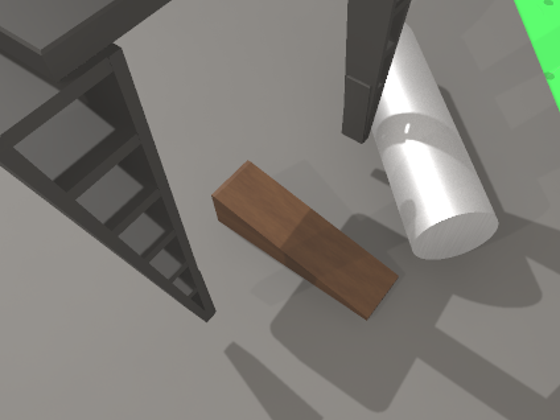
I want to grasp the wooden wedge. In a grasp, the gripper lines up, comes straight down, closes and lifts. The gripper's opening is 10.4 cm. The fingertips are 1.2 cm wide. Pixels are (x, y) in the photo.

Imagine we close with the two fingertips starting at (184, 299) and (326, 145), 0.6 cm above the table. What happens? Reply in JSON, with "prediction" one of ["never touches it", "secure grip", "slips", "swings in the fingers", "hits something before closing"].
{"prediction": "secure grip"}
